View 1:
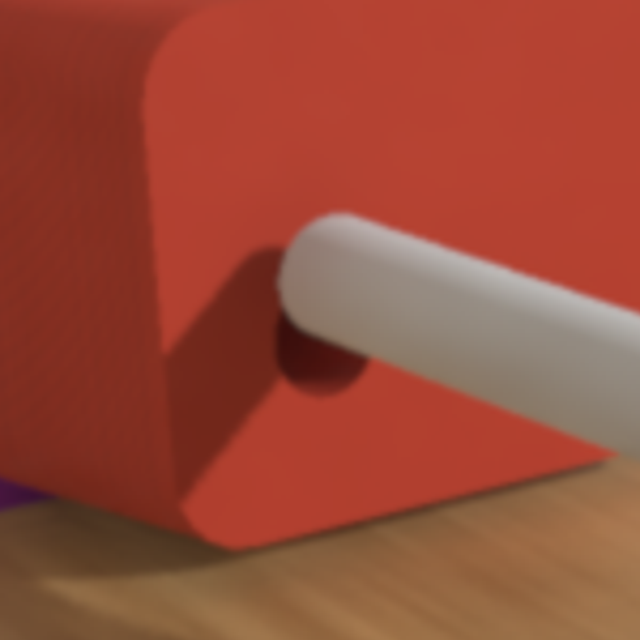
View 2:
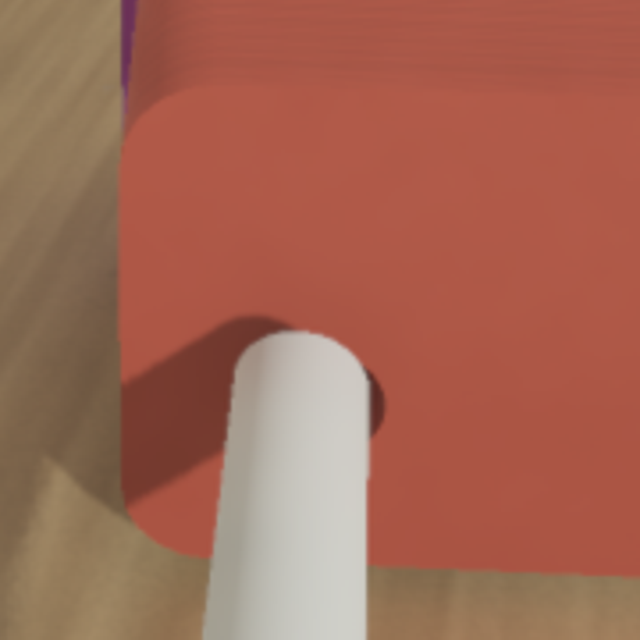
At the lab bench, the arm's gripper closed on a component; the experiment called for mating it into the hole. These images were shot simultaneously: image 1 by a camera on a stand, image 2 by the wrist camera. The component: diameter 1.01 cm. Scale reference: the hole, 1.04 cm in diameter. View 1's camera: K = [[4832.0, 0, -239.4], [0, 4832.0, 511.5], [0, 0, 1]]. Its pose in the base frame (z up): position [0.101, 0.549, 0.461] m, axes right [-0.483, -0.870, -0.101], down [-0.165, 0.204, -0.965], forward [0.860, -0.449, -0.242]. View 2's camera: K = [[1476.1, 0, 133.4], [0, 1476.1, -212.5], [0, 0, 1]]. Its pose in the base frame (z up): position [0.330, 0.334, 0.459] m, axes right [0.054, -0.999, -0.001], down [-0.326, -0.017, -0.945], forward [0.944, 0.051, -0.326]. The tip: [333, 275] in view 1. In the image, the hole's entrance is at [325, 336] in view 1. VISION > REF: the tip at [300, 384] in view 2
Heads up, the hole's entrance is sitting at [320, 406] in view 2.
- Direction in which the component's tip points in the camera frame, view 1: [-0.40, -0.23, 0.89]
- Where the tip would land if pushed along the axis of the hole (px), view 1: [300, 268]
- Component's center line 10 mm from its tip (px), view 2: [293, 490]
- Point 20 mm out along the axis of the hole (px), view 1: [472, 369]
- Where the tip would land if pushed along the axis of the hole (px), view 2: [297, 342]
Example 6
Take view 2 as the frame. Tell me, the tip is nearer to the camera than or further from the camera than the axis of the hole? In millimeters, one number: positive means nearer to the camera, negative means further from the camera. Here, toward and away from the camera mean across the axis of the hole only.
6.3
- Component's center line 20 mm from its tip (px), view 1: [462, 322]
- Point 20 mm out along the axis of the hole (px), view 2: [339, 620]
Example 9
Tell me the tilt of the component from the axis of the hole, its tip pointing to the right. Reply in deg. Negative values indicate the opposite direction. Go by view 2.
6
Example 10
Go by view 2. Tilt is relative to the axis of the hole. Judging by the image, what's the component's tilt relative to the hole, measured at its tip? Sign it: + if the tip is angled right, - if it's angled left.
6°
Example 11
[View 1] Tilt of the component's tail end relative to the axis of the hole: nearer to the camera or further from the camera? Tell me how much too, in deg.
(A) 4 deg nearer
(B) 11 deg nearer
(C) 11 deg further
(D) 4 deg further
A
